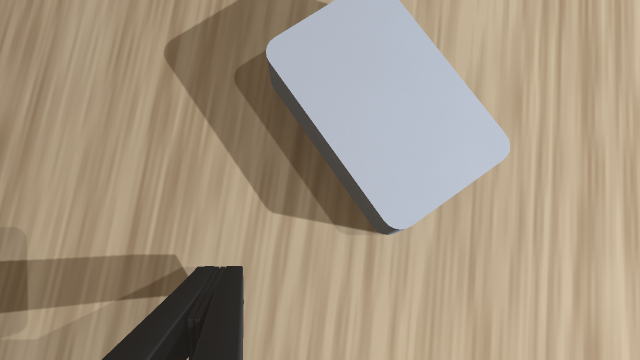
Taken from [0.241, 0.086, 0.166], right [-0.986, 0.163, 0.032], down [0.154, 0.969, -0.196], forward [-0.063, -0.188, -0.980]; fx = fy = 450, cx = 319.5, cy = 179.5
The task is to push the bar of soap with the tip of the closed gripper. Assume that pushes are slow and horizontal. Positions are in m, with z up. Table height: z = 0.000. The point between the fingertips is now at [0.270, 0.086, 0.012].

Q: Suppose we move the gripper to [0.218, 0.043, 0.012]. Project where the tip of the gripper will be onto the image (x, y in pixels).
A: [351, 136]

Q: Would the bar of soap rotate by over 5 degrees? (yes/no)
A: no
